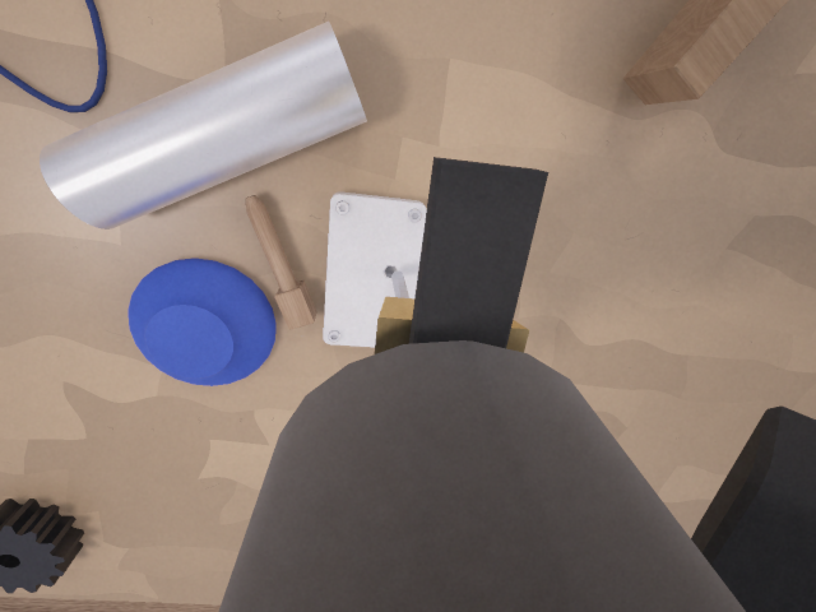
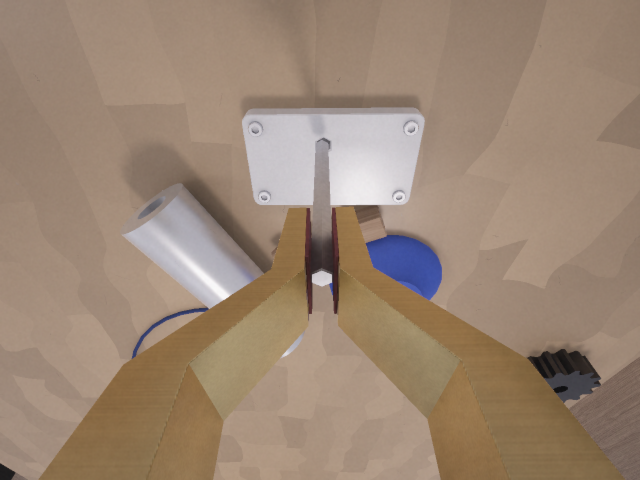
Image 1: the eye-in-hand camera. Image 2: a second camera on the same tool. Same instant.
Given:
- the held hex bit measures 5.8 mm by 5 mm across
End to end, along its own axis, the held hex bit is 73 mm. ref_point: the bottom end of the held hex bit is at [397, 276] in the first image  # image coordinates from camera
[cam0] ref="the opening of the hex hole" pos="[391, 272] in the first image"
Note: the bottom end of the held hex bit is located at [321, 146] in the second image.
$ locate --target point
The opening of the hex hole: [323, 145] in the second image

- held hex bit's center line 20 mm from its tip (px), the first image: [401, 291]
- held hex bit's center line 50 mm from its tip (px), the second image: [321, 218]
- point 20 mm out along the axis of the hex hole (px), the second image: [323, 167]
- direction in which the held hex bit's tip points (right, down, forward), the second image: [0.01, -0.62, 0.78]
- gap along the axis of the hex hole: 6.6 mm
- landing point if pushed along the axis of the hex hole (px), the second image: [321, 140]
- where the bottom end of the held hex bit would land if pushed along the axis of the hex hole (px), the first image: [396, 271]
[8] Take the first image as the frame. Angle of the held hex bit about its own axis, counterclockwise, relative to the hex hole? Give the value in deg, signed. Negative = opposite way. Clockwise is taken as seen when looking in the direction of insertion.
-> 1
